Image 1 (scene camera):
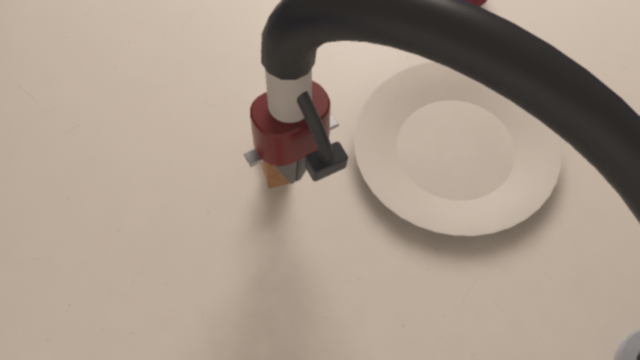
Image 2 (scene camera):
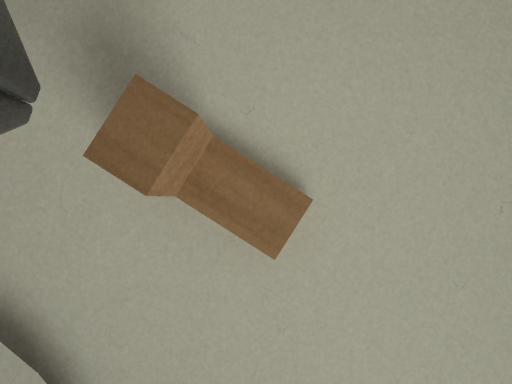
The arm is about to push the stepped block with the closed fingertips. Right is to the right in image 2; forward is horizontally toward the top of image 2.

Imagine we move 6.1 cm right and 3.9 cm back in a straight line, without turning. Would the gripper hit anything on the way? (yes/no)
yes
